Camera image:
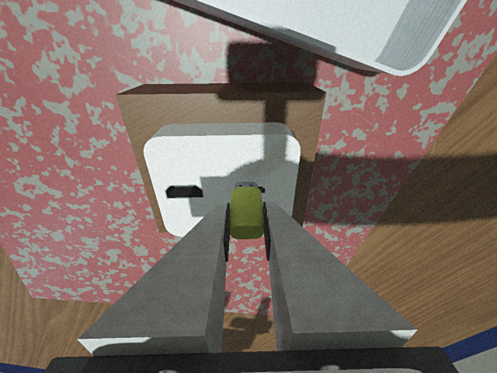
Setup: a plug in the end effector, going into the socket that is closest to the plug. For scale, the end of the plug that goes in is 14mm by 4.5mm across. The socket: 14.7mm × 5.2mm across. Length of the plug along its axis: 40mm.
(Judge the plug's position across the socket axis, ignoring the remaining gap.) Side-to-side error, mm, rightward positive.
-4.7 mm
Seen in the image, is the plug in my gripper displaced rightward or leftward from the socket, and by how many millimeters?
Leftward, 4.7 mm
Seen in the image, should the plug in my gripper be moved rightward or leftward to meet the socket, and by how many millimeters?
Rightward, 4.7 mm
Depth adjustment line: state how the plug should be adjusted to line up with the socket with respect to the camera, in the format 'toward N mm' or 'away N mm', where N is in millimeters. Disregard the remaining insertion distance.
away 7.3 mm
